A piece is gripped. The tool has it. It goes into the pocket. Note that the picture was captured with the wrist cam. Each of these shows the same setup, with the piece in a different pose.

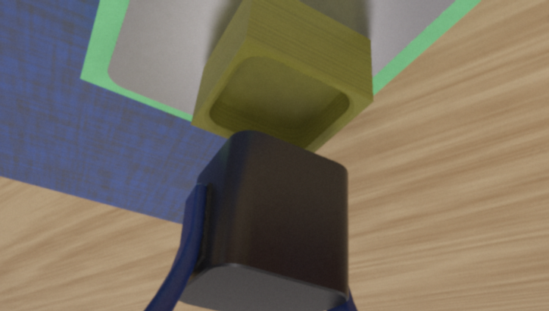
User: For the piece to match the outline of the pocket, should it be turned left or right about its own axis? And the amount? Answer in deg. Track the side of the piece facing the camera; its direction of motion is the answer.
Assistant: 0°

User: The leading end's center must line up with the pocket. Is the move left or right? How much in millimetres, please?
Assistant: 0.0 mm

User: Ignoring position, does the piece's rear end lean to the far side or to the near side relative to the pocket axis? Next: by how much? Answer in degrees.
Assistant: 0°

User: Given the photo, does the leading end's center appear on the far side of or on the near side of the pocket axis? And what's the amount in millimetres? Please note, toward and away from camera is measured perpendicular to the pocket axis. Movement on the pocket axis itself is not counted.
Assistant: 0.0 mm

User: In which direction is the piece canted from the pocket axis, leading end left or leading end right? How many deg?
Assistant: 0°

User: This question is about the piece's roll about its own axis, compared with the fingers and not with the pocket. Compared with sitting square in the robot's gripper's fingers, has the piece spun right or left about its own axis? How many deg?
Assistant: 0°

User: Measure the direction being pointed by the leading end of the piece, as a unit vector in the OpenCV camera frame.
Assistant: [0.09, -0.84, 0.53]

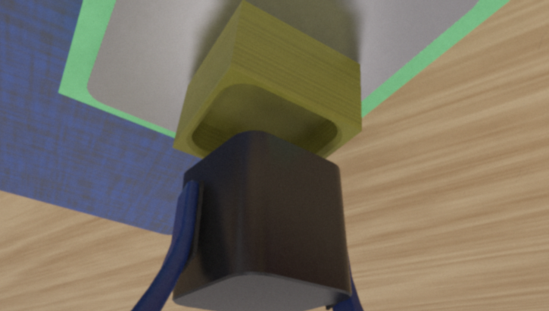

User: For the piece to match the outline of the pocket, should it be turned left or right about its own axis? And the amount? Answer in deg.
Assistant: 9° left

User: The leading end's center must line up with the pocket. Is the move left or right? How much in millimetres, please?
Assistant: 1.0 mm left

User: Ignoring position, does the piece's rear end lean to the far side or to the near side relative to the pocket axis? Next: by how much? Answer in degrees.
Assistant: 3° to the far side

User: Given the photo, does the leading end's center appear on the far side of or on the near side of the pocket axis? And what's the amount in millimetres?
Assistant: 2.0 mm to the near side

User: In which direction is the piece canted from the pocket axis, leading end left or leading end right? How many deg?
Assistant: 6° left

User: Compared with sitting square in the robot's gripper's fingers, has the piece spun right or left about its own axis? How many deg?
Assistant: 11° right

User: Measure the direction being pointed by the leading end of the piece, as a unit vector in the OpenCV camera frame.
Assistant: [-0.01, -0.88, 0.47]

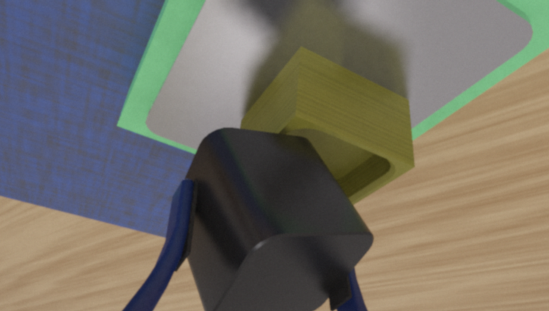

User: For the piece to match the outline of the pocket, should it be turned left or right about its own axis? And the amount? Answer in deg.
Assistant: 0°

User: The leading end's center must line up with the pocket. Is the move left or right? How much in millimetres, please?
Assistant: 25.9 mm right

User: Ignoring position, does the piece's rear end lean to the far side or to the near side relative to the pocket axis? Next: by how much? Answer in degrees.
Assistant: 12° to the near side

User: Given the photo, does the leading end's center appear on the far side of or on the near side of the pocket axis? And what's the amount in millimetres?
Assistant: 13.7 mm to the near side

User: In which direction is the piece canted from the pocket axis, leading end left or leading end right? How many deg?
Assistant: 27° left

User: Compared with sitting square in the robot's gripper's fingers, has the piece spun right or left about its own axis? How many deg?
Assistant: 4° left

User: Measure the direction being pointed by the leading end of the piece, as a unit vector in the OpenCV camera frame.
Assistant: [-0.38, -0.69, 0.62]

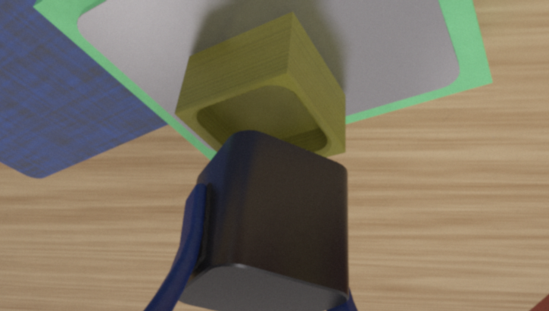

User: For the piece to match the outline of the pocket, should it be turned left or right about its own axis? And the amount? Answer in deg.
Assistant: 31° right

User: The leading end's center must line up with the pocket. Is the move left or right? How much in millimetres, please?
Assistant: 4.2 mm left

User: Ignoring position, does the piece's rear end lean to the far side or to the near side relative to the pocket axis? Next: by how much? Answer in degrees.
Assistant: 0°

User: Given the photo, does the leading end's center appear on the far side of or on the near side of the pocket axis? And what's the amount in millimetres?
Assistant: 14.1 mm to the near side

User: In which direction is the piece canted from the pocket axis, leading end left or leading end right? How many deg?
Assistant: 0°

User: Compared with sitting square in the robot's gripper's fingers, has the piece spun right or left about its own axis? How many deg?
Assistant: 0°

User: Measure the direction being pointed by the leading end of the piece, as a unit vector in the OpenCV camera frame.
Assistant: [0.08, -0.84, 0.53]

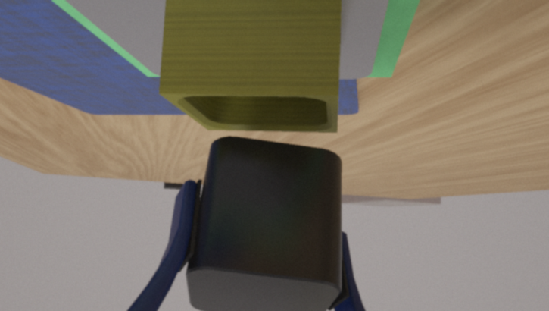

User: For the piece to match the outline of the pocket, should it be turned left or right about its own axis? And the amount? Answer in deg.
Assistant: 13° left

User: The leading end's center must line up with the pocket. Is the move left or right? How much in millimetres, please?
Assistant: 4.5 mm left

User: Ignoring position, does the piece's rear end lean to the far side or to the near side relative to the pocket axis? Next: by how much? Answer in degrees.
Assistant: 26° to the near side

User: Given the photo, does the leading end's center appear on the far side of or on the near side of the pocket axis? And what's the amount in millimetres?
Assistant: 7.0 mm to the far side

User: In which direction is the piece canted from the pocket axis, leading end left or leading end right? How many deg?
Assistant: 3° right

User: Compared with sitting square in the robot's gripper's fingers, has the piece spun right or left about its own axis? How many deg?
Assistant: 22° left

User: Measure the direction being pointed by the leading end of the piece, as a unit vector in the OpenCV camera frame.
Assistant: [0.09, -0.84, 0.53]
